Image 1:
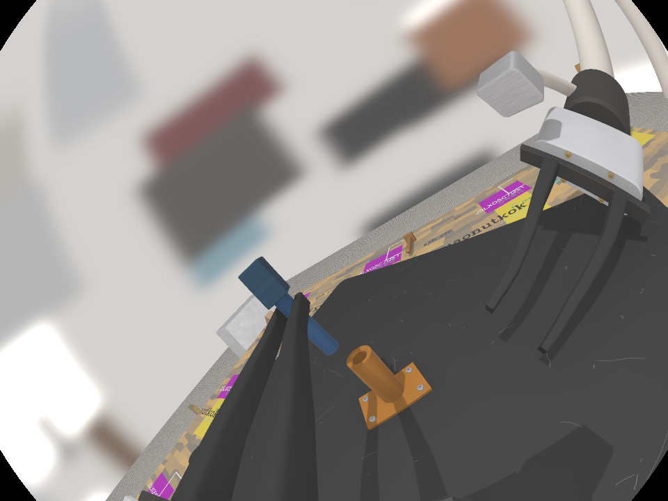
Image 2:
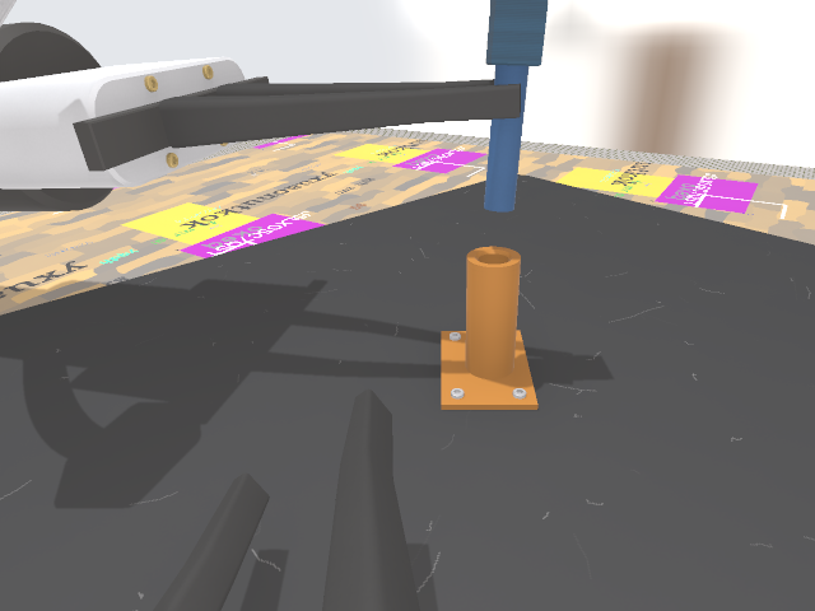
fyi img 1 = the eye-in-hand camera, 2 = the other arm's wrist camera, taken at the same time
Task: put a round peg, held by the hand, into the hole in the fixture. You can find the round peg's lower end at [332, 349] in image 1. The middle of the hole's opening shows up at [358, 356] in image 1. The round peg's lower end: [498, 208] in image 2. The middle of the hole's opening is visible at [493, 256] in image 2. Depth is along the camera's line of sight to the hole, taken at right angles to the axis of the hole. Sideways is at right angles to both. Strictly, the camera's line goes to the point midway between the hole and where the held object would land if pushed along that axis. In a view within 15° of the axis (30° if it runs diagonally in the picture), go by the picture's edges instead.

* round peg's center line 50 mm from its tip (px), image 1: [272, 289]
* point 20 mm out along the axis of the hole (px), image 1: [339, 335]
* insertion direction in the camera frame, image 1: [0.59, 0.79, 0.19]
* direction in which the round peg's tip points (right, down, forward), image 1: [0.66, 0.74, 0.13]
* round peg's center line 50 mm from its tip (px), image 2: [514, 43]
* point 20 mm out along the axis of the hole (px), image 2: [495, 197]
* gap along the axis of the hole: 13.5 mm
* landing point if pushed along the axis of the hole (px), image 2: [497, 246]
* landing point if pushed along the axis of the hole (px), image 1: [345, 362]
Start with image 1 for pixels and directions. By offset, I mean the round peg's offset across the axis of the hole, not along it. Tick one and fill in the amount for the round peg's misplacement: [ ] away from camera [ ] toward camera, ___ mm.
Away from camera, 4.2 mm
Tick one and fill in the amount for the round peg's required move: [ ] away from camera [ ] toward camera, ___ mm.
Toward camera, 4.2 mm
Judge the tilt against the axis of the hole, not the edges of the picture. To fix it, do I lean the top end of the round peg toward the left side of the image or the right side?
Right side
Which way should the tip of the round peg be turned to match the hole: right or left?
Left
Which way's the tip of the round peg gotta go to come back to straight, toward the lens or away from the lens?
Away
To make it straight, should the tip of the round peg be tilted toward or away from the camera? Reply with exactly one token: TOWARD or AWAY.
AWAY
